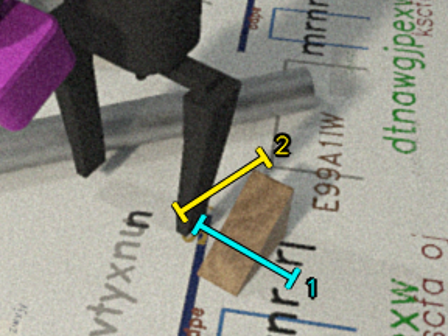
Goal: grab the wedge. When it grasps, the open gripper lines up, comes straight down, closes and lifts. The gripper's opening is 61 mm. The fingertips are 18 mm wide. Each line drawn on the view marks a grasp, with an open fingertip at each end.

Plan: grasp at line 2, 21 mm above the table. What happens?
The fingers miss it, and close on air.
